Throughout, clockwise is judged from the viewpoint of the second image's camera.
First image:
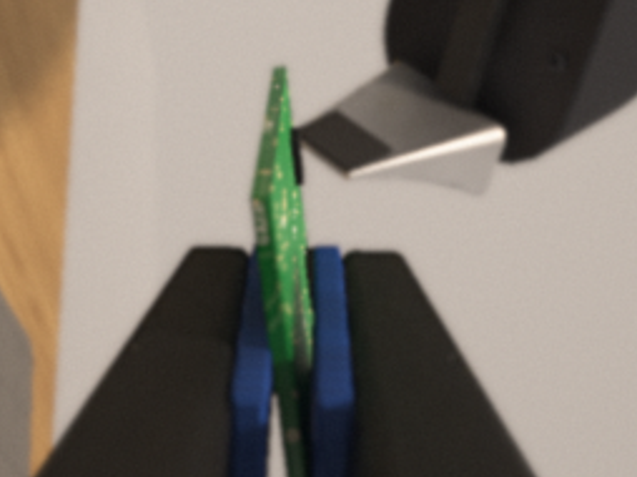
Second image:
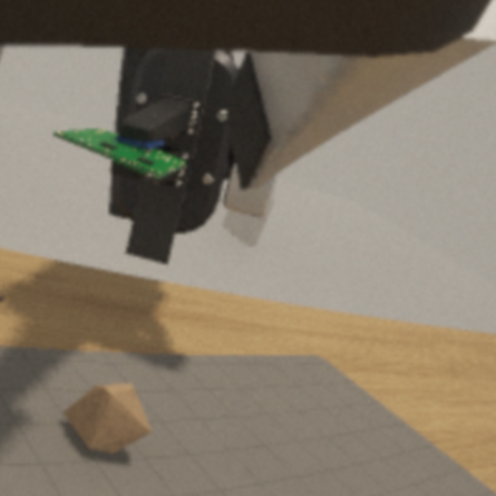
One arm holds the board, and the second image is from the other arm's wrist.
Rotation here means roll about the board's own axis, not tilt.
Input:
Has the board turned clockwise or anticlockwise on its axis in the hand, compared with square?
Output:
Clockwise
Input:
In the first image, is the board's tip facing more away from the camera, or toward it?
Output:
Away
